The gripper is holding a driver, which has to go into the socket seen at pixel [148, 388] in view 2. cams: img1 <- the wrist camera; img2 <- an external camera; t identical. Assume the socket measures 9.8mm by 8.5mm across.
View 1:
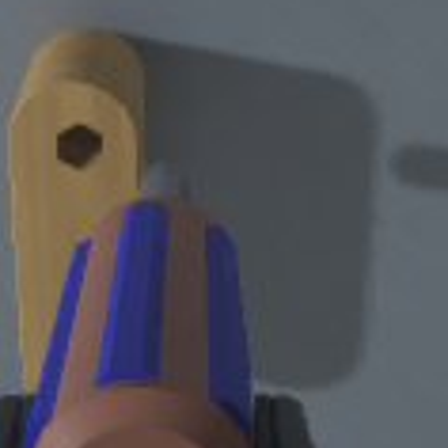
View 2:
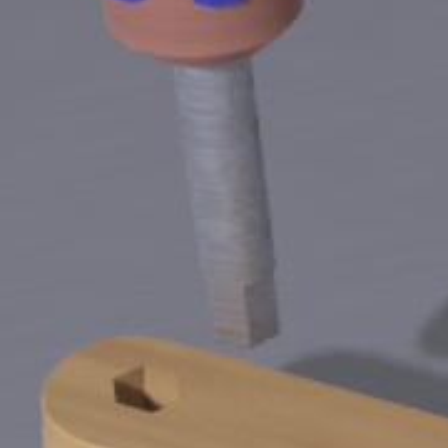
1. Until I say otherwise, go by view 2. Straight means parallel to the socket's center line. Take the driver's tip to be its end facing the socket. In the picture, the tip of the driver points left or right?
right
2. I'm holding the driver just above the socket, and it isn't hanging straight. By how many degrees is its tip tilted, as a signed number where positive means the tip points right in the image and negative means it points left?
6.8°
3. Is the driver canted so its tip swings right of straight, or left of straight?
Right
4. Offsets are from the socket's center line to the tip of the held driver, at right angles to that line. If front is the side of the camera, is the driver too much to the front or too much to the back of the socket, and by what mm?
Too much to the back, 11.5 mm.
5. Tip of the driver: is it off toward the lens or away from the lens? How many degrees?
Toward the lens, 2.8°
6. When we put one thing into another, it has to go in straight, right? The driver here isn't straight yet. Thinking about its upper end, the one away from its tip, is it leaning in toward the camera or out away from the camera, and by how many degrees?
Out away from the camera, 2.8 degrees.
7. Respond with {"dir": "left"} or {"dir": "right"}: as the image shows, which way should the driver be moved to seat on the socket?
{"dir": "left"}
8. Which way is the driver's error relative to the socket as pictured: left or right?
Right
